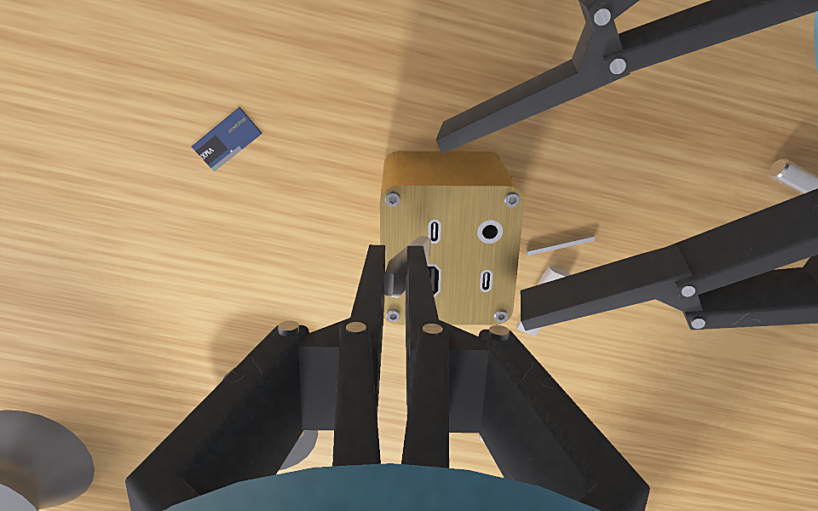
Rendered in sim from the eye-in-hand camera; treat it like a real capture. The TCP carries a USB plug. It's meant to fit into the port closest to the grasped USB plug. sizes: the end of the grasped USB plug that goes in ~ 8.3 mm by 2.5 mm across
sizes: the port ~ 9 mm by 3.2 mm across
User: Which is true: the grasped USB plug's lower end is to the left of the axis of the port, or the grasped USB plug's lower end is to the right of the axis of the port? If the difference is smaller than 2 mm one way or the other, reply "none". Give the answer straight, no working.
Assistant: Left
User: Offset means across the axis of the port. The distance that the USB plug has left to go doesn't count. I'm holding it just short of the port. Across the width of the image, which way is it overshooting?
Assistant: To the left.
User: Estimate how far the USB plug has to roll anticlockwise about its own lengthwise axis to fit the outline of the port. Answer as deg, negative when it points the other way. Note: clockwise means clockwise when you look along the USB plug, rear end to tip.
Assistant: 1
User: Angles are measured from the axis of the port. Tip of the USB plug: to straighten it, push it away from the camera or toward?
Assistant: Toward
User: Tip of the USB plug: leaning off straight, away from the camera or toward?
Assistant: Away
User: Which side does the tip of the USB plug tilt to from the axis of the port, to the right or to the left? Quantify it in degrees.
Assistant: 17° right
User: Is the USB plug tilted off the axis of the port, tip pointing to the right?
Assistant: Yes
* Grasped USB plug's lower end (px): (427, 247)
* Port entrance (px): (434, 231)
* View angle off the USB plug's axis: 22°
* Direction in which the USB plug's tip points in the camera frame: [0.30, -0.27, 0.92]
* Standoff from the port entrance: 16.7 mm
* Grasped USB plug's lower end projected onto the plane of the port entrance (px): (426, 231)
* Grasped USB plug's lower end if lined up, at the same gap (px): (436, 248)
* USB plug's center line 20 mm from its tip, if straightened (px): (430, 270)
